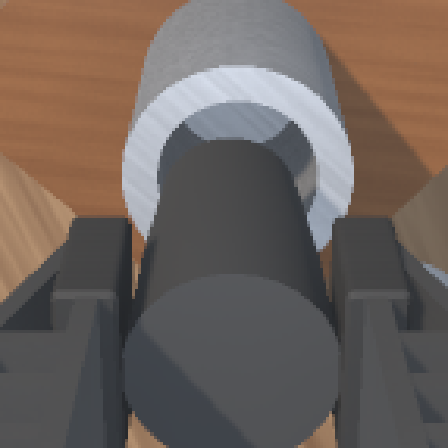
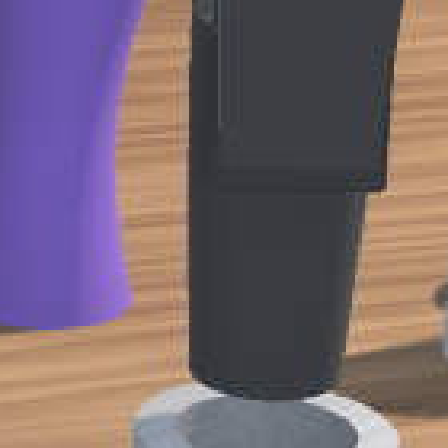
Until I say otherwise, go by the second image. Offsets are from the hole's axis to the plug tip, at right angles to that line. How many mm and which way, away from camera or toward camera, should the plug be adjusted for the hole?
1 mm toward the camera.
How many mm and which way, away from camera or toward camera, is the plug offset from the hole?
1 mm away from the camera.
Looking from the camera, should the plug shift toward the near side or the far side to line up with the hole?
Near side
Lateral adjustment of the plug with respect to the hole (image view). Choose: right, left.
Right
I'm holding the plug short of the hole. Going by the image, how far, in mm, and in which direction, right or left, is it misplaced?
1 mm, left
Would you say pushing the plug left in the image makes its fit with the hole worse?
Yes
